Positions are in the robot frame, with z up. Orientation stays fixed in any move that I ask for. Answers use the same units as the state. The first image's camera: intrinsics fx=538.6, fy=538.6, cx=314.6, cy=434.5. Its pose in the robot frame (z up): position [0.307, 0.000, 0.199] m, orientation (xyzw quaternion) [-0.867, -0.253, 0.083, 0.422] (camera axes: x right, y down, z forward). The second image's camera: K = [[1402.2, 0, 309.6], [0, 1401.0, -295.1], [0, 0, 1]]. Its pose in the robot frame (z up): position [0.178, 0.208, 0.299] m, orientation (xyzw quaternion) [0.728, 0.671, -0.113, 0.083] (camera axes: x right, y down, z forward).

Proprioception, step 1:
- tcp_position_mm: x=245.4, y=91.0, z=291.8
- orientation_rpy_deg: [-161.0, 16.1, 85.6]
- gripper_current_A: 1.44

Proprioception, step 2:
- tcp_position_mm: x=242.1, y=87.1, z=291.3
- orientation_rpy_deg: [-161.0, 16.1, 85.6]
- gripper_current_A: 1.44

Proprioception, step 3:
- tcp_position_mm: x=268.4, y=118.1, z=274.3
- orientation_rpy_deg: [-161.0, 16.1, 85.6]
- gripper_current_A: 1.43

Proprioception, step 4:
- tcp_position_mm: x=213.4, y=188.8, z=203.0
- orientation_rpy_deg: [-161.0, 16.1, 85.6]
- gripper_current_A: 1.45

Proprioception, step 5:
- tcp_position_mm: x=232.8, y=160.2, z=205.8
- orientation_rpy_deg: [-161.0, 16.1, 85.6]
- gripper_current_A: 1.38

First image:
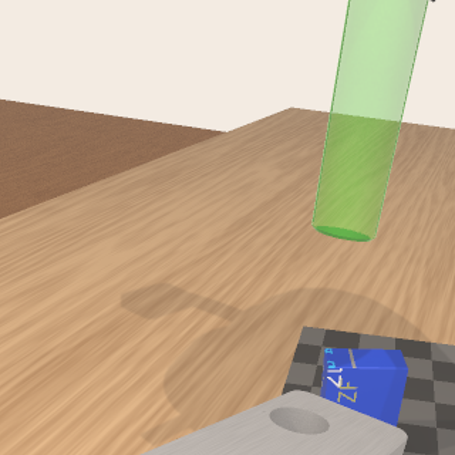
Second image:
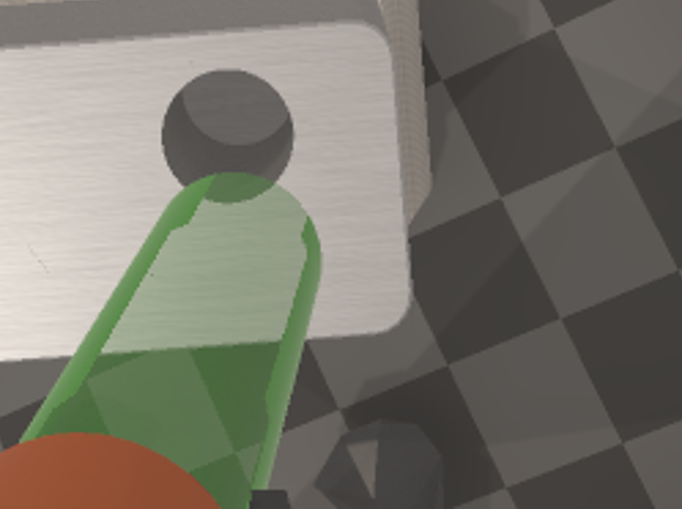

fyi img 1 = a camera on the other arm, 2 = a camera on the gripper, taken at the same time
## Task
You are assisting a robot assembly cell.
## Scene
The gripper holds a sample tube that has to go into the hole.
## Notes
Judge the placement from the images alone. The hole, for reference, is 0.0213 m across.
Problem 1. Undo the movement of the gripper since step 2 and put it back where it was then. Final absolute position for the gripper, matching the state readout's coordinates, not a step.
x=242.1, y=87.1, z=291.3

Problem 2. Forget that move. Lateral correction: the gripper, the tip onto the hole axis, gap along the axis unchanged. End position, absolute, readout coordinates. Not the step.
x=234.2, y=155.5, z=207.1

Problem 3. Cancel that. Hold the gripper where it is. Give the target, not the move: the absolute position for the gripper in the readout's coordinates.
x=232.8, y=160.2, z=205.8
